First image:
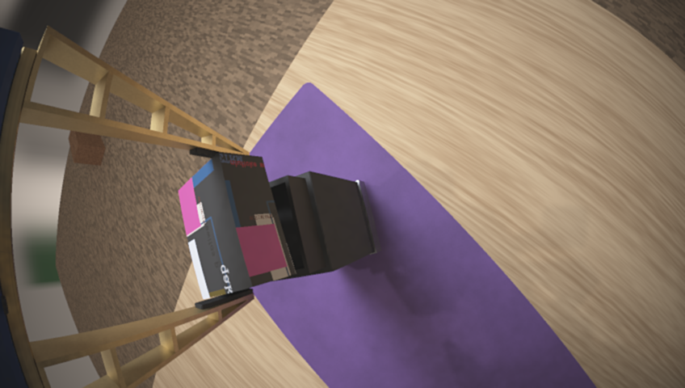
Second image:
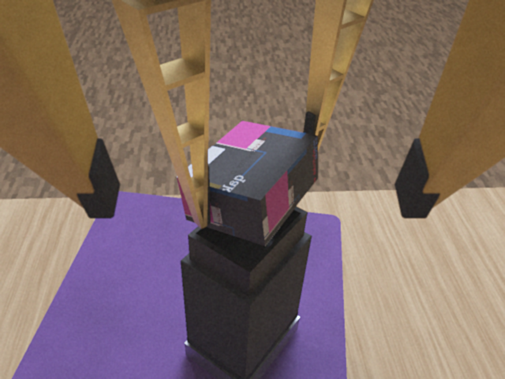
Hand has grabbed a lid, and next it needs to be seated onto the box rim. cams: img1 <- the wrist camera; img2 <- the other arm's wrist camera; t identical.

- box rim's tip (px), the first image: (269,231)
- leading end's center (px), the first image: (250,227)
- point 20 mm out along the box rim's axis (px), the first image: (246,233)
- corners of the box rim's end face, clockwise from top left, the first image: (236,195), (287,174), (309,273), (254,282)
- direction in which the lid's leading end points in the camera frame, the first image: [0.54, 0.00, 0.84]
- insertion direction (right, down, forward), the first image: [0.40, 0.04, 0.92]
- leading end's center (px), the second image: (254,198)
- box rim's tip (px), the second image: (249,222)
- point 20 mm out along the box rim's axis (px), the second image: (251,196)
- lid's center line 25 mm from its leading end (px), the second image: (250,159)
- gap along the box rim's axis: 16 mm
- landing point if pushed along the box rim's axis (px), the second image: (253,219)
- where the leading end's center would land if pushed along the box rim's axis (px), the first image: (268,225)
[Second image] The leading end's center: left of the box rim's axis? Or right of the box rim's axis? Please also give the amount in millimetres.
right, 2 mm
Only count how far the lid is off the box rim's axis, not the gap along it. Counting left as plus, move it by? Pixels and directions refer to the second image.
2 mm
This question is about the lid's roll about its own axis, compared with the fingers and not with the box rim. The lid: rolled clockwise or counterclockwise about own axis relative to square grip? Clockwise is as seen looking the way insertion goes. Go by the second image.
counterclockwise
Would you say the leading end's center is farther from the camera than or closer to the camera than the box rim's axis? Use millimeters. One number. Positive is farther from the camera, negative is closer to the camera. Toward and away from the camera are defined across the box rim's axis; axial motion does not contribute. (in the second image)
3
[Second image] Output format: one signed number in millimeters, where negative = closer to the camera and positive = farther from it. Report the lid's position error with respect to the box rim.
3
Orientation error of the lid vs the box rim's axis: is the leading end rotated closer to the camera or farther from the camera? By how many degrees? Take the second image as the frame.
closer, 5 degrees
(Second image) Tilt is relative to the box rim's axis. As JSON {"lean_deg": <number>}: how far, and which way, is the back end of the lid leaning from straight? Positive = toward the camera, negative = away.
{"lean_deg": -5}
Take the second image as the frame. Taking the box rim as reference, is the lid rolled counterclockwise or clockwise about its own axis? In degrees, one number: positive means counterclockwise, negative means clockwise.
6
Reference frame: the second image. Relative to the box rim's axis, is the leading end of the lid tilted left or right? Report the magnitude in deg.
right, 8 degrees
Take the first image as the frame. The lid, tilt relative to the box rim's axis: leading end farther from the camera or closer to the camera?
closer
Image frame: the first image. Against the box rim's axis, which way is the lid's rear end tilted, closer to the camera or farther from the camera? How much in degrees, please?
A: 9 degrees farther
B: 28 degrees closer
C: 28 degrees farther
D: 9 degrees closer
A
